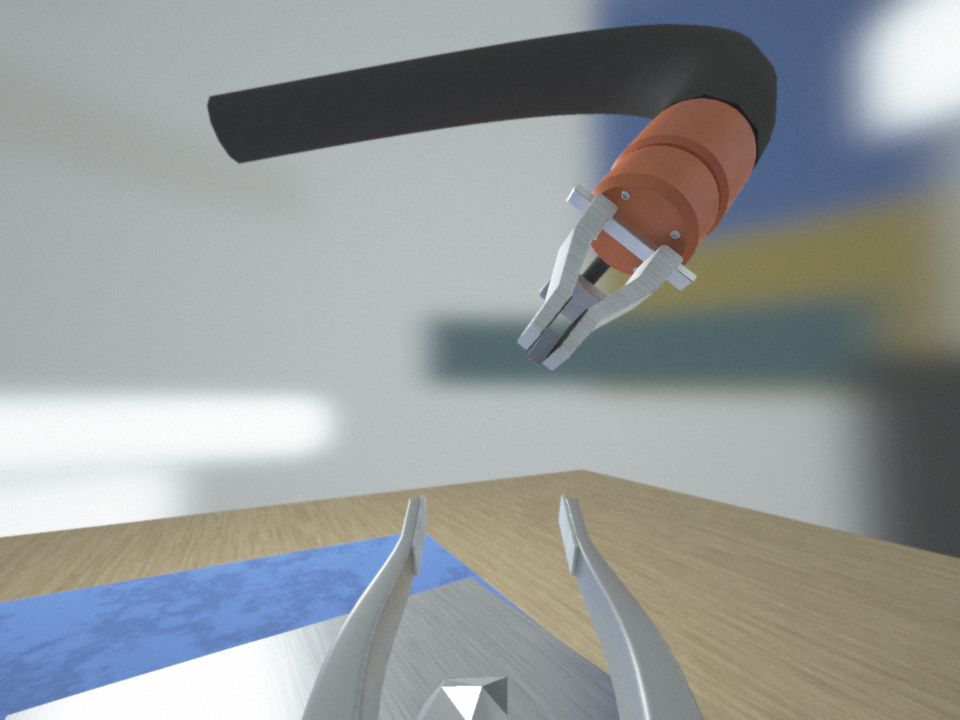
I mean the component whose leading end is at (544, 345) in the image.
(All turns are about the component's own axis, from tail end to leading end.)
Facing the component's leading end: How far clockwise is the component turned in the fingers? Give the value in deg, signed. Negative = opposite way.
-5
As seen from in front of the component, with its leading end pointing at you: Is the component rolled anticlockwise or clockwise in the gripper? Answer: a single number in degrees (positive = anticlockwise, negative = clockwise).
5
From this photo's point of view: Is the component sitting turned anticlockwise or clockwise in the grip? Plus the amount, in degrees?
5° anticlockwise
